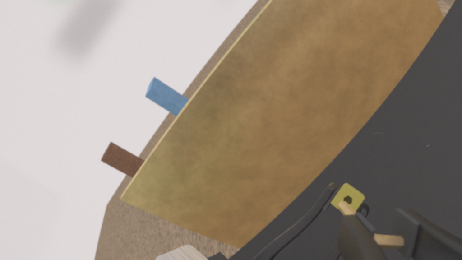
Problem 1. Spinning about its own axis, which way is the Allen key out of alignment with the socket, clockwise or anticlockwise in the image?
It's out anticlockwise.
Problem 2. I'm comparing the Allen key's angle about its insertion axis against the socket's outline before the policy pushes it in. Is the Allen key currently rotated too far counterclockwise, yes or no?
Yes.
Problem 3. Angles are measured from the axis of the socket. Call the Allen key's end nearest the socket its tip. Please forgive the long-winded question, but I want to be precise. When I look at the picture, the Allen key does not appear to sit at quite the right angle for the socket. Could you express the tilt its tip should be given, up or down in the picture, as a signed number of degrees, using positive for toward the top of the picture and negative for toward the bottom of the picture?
-16°
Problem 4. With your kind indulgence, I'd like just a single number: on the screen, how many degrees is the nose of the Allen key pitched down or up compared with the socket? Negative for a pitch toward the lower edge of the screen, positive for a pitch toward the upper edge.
+16°
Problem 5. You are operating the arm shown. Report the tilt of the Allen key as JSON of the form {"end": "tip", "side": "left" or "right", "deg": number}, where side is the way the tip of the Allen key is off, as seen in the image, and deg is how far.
{"end": "tip", "side": "left", "deg": 21}
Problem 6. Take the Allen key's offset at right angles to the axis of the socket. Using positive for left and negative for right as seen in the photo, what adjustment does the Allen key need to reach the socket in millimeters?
-2 mm
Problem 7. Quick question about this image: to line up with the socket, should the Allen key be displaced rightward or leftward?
It should be displaced rightward.
